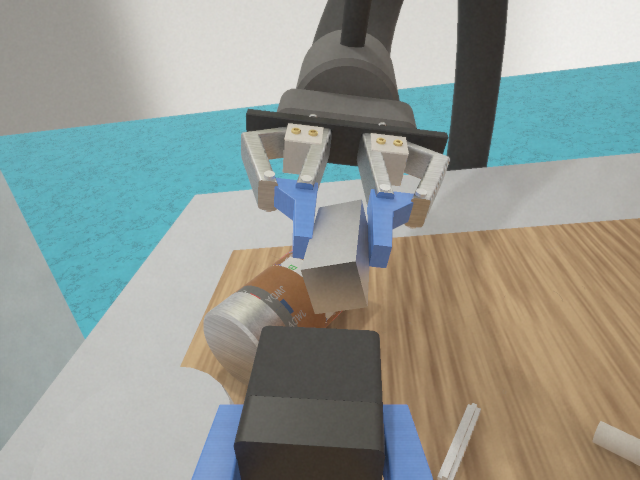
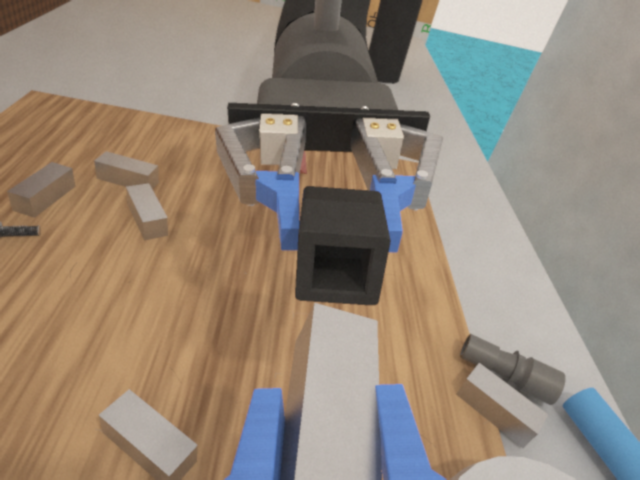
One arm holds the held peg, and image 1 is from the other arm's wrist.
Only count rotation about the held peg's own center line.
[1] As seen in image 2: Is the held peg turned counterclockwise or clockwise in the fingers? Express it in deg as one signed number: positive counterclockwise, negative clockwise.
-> -21.0
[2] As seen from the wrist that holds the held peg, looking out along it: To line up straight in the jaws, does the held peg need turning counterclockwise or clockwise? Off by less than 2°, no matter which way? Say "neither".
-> Counterclockwise
